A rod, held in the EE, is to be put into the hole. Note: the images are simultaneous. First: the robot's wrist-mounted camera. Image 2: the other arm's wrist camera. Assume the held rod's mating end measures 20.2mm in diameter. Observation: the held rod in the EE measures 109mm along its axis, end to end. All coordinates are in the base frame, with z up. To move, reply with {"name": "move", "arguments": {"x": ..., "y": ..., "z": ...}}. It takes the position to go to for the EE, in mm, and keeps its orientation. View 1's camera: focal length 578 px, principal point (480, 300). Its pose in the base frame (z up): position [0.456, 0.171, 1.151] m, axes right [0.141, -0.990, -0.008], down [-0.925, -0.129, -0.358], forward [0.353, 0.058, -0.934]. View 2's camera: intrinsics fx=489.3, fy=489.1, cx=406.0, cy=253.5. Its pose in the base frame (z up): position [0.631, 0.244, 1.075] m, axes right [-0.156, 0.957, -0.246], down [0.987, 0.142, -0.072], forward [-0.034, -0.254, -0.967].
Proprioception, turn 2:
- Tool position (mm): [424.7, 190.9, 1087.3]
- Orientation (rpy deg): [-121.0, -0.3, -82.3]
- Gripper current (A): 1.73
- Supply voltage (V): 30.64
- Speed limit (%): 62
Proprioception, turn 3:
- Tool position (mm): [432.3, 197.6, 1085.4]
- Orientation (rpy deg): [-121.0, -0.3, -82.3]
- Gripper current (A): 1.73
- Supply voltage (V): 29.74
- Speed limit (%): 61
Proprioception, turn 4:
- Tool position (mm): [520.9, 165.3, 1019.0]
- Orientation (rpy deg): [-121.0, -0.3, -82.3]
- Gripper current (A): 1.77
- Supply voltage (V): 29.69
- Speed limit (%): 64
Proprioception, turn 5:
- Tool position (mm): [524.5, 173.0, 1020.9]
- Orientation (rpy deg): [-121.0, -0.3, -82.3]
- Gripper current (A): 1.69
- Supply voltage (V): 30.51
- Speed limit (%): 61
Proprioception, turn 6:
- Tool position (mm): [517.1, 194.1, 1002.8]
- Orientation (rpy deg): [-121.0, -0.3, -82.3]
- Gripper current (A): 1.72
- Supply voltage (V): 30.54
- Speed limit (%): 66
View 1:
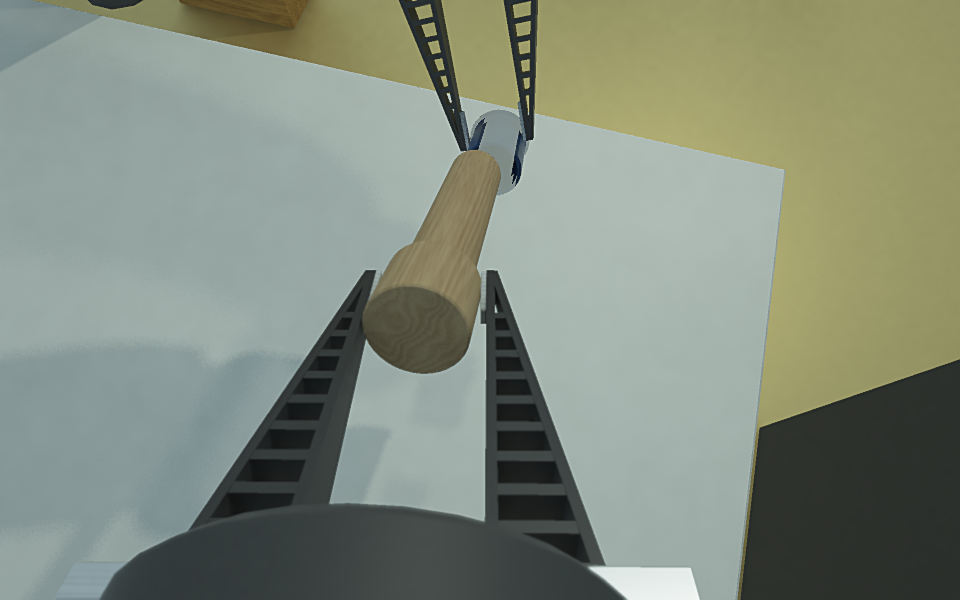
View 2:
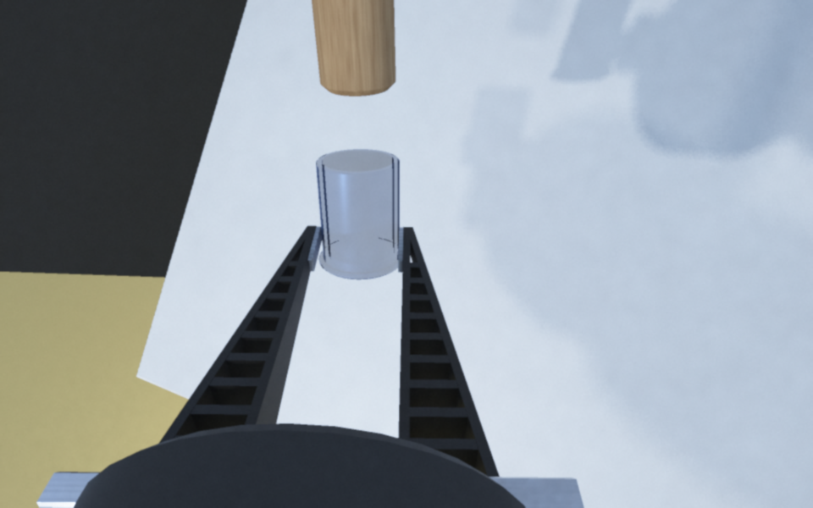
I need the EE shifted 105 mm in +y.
{"name": "move", "arguments": {"x": 517.1, "y": 299.1, "z": 1002.8}}
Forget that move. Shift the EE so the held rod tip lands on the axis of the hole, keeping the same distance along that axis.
{"name": "move", "arguments": {"x": 512.7, "y": 189.5, "z": 995.4}}
